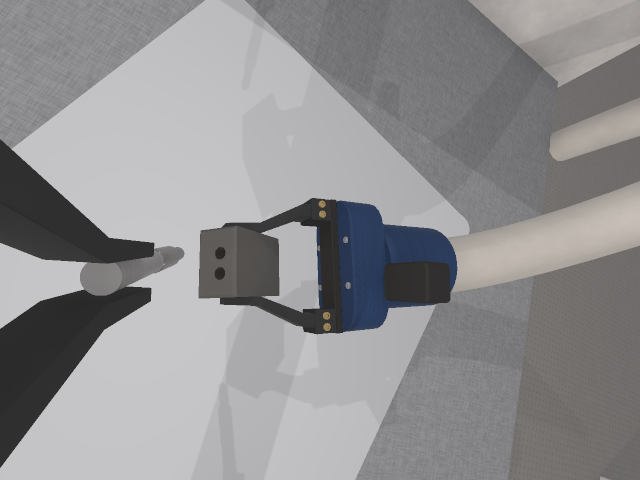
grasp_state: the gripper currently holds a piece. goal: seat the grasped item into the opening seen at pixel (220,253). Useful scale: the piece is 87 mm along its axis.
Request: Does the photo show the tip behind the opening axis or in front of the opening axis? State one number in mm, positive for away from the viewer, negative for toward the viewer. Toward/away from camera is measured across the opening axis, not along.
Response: 3.5

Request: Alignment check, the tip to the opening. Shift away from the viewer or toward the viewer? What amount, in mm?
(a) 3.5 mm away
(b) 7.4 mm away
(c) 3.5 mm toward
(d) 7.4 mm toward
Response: c

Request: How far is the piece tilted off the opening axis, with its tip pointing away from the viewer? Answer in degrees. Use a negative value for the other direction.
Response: 33.4

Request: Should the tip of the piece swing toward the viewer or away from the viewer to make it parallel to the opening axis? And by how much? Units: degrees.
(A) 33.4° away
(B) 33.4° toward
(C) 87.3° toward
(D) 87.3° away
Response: B

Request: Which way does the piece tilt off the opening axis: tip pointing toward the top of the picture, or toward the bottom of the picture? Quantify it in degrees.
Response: Up, 5.7°

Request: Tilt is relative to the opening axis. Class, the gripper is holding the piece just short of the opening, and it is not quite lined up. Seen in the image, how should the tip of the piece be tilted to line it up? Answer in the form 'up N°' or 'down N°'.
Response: down 5.7°

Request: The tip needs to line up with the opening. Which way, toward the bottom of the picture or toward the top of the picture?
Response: Up

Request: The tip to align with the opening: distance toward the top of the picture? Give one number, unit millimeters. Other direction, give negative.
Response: 4.1
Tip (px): (177, 253)
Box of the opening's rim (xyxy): [215, 247, 225, 259]
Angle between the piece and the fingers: 8.3°
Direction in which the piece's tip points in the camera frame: [-0.20, -0.03, 0.98]
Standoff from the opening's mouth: 30.7 mm
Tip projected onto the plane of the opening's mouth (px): (214, 258)
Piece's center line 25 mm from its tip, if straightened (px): (137, 247)
